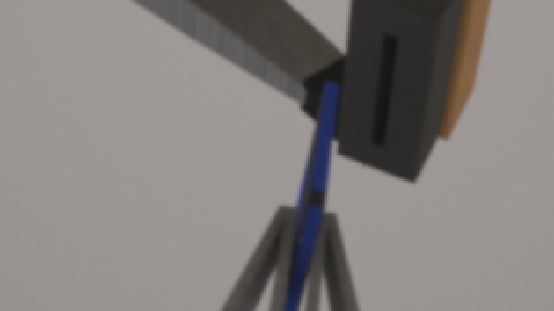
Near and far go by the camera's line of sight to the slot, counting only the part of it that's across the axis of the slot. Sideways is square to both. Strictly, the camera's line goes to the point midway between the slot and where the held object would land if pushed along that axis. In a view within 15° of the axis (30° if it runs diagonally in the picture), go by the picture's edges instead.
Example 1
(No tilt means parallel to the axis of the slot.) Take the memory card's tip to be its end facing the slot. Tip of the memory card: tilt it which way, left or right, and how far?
14° to the right
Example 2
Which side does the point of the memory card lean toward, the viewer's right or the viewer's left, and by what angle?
The viewer's left, 14°
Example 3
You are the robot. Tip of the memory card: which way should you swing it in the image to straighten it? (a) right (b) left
a
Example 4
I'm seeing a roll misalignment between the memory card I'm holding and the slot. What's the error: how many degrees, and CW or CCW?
5° CW
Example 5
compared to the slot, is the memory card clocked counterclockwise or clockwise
clockwise
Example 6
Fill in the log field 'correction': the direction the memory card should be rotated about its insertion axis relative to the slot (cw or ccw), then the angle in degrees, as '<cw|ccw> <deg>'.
ccw 5
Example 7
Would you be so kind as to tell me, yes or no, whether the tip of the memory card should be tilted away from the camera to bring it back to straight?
No
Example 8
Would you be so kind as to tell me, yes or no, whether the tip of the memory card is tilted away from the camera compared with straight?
Yes
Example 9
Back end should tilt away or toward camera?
away
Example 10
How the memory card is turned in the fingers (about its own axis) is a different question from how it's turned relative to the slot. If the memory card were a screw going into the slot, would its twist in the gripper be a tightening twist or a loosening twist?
It would be a tightening twist of 5 degrees.
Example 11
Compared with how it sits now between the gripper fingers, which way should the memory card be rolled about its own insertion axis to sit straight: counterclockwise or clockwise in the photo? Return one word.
counterclockwise
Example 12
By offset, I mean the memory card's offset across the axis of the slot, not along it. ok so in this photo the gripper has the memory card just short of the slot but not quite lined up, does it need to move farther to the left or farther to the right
farther to the right
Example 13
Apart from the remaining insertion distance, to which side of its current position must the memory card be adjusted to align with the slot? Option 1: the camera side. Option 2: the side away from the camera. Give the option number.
1
